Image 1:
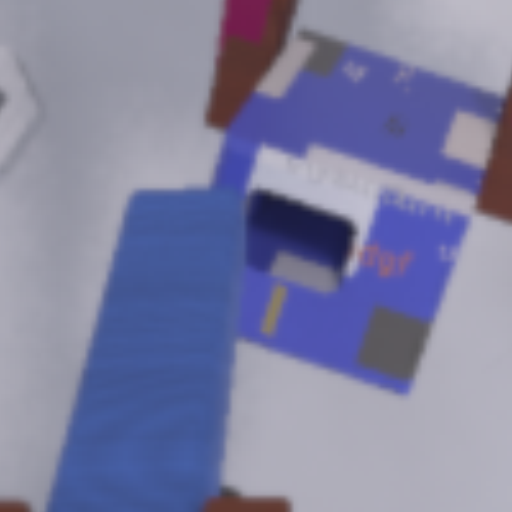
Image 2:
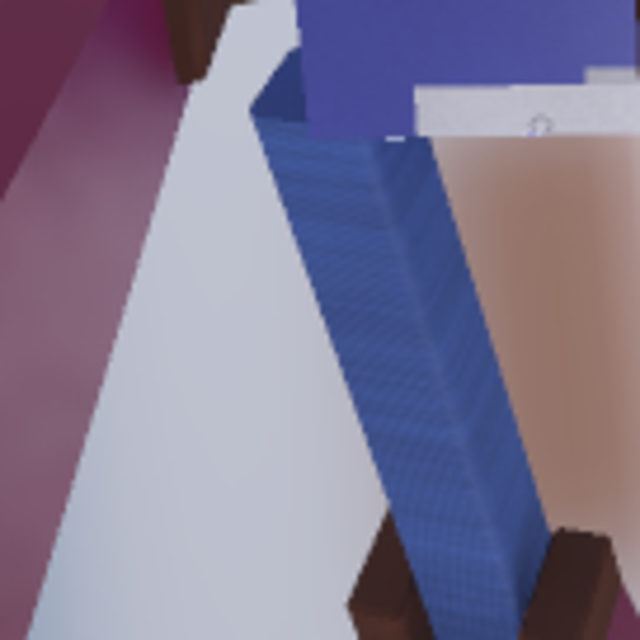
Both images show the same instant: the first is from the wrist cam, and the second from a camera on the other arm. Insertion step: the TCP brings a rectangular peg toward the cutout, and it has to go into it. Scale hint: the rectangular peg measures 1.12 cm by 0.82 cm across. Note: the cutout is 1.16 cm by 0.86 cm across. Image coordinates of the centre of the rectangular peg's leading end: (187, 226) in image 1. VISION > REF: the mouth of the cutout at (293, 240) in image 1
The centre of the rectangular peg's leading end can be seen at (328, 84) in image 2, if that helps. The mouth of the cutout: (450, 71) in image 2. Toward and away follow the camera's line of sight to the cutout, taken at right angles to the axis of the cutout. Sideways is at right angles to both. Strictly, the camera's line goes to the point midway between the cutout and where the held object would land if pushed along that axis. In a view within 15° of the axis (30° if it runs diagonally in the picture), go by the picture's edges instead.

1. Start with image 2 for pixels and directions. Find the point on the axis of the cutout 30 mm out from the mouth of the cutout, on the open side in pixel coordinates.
(468, 347)
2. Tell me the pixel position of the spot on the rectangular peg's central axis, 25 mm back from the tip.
(402, 309)
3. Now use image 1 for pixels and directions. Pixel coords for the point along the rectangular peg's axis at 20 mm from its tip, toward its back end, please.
(169, 322)
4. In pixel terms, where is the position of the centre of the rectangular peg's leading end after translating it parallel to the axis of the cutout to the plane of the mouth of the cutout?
(193, 218)
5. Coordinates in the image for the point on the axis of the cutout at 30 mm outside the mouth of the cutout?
(224, 376)
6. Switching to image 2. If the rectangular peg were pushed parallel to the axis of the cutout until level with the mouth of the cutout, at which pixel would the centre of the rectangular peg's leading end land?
(325, 62)
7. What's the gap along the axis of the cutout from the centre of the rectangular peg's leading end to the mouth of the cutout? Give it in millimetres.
2 mm
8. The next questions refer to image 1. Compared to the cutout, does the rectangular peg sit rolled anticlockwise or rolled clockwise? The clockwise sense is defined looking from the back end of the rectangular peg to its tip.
anticlockwise
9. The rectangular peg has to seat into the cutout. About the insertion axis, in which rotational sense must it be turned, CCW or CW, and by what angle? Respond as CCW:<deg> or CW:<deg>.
CW:19
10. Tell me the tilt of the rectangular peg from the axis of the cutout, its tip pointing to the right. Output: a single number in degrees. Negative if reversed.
-10
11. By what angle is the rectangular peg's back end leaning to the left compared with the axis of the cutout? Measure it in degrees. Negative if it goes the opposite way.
-10
